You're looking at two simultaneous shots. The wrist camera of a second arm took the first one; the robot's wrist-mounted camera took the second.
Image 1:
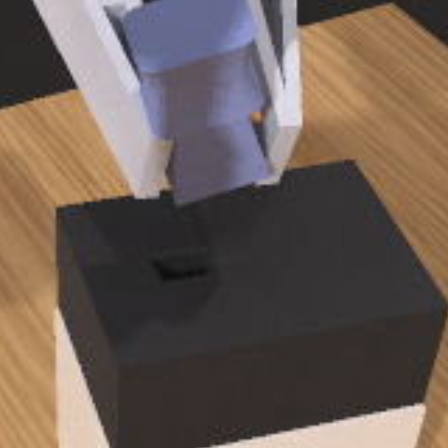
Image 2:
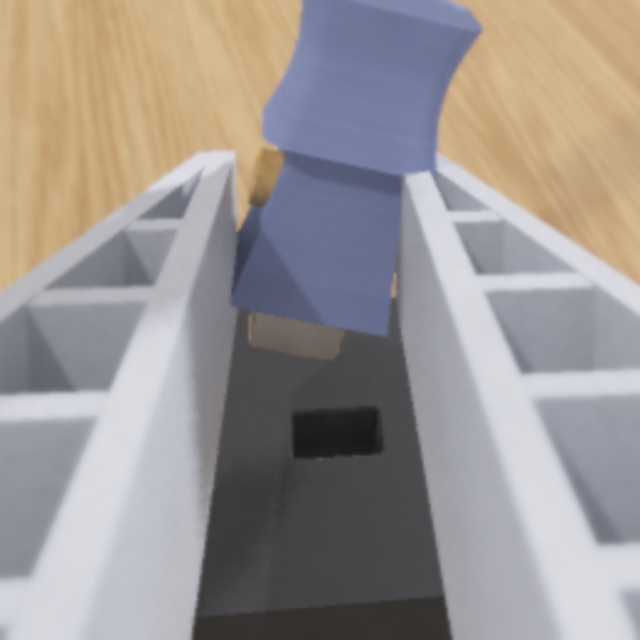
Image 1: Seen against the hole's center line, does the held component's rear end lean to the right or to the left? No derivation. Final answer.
Left
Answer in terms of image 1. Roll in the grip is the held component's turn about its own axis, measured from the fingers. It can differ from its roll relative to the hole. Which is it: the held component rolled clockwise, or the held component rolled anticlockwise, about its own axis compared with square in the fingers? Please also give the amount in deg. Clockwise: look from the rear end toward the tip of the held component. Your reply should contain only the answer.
2° anticlockwise
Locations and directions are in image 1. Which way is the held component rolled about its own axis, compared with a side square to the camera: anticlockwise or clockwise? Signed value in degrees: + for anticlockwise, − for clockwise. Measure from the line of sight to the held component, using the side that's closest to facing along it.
8
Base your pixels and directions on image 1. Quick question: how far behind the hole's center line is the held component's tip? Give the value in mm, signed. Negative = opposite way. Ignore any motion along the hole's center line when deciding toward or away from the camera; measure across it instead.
3.1
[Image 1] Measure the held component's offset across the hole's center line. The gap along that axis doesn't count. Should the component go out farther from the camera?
No
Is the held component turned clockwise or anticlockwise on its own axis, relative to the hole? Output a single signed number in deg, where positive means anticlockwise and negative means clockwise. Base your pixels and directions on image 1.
-3
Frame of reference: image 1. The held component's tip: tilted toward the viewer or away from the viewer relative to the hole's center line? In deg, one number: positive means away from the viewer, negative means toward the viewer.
18
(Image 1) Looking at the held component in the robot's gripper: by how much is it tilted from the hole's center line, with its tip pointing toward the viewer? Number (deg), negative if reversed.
-18
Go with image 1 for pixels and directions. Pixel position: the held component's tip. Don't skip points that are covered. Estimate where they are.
(215, 180)
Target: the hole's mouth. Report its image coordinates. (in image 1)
(184, 264)
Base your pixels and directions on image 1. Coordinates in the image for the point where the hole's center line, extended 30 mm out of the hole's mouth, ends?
(194, 112)
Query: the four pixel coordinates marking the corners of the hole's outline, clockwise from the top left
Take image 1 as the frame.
(151, 257), (205, 247), (216, 271), (162, 280)
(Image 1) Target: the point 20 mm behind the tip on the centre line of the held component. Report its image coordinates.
(202, 102)
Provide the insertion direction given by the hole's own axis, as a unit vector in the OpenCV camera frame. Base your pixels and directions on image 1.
[-0.03, 0.68, 0.73]
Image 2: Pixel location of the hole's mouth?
(335, 432)
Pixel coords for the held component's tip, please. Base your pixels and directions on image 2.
(291, 340)
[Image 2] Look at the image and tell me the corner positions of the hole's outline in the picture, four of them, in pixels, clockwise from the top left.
(290, 412), (376, 407), (382, 452), (292, 458)
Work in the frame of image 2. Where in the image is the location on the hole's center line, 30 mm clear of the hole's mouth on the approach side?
(343, 212)
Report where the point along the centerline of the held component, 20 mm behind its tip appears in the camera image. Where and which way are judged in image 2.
(344, 157)
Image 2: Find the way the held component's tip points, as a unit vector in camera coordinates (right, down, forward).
[-0.28, 0.93, 0.23]
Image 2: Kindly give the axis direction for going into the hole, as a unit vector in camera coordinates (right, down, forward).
[-0.06, 0.87, 0.50]
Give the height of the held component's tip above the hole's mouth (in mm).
15.3
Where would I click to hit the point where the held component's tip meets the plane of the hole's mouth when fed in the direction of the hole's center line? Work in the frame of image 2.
(290, 445)
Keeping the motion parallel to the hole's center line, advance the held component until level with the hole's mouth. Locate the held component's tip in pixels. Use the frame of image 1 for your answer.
(209, 253)
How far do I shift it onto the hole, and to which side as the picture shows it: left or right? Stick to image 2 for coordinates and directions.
4.8 mm to the right
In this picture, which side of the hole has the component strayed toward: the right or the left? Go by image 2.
It has strayed toward the left.
